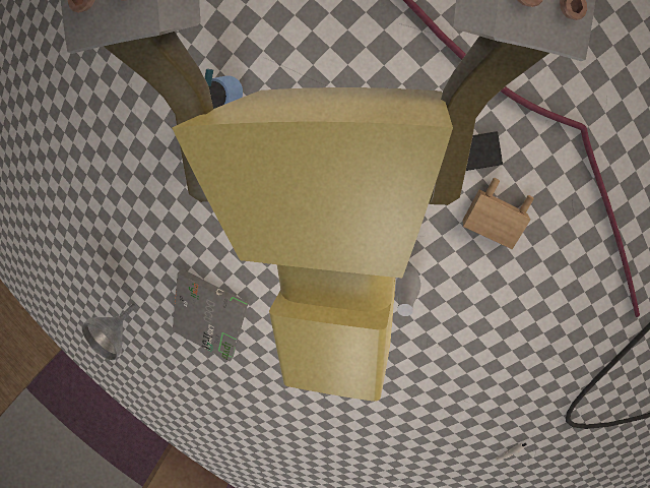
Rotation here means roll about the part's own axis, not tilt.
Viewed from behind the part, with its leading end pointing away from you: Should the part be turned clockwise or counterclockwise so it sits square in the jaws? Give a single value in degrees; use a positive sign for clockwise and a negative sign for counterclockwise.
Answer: -14
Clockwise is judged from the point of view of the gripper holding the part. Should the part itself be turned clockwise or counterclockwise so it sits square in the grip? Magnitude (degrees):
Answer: Counterclockwise, 14°
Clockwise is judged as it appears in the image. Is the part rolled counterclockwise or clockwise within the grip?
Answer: Clockwise
